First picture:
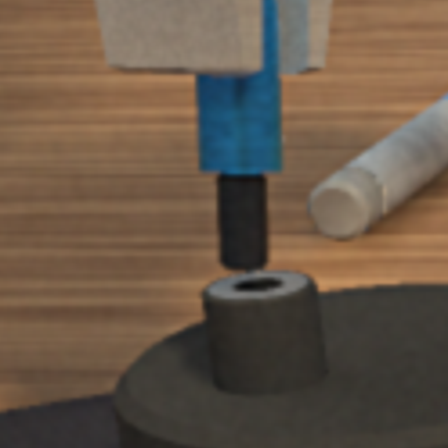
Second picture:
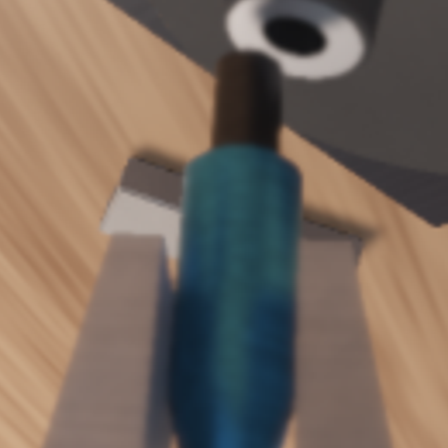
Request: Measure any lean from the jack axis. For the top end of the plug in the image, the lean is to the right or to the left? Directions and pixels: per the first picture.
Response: right
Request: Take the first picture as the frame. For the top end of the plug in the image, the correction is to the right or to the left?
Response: left
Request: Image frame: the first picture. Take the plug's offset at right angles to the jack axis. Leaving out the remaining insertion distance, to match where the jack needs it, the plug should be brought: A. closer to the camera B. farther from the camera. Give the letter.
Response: B
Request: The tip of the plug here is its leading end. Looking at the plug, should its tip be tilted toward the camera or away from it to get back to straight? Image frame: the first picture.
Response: away
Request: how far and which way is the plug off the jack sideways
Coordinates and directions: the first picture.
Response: 1.3 mm left
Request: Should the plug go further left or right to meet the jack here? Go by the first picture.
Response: right
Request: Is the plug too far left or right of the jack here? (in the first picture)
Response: left
